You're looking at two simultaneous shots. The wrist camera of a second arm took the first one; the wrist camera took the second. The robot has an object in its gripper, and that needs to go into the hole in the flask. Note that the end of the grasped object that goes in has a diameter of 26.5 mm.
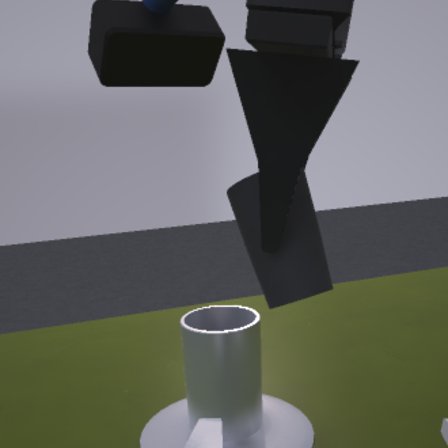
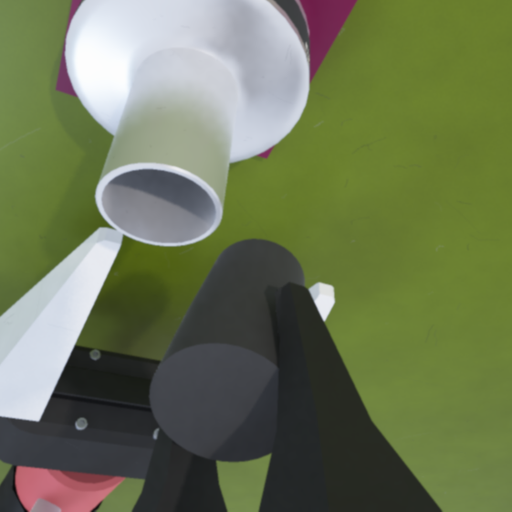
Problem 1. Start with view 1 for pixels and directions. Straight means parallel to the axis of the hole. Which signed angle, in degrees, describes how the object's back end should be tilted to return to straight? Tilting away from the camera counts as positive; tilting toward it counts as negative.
-19°
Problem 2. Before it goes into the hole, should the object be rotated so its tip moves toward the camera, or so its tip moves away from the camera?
It should be rotated so its tip moves away from the camera.
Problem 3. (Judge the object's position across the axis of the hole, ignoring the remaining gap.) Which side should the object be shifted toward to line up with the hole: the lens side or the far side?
the far side
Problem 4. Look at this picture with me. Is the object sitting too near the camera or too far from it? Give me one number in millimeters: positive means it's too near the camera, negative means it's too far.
+3 mm
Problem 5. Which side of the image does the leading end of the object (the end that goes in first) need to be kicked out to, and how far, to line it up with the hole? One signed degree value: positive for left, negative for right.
16°
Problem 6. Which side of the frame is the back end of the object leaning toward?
Left
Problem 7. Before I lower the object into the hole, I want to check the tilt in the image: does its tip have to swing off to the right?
No
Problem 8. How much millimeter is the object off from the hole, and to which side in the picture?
30 mm to the right
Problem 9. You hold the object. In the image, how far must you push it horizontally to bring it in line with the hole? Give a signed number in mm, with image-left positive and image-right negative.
+30 mm
